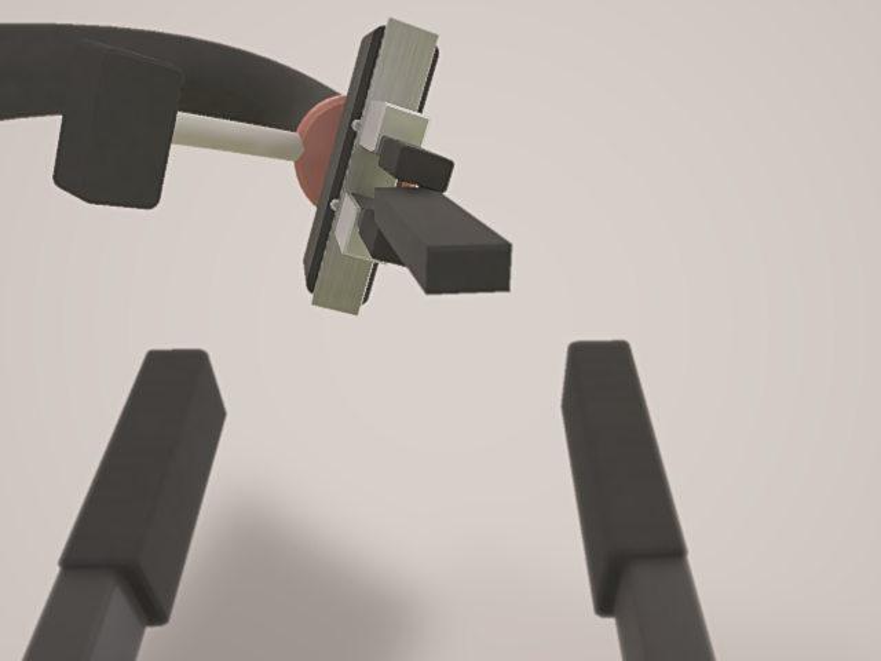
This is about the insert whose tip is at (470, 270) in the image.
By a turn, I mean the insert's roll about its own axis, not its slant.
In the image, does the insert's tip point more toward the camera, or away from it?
toward
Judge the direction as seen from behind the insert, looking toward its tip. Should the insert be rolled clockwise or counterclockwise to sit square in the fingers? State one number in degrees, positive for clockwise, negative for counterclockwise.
-16
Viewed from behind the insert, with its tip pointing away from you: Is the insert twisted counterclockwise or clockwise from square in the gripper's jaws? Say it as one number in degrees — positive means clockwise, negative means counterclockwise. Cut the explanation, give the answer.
16
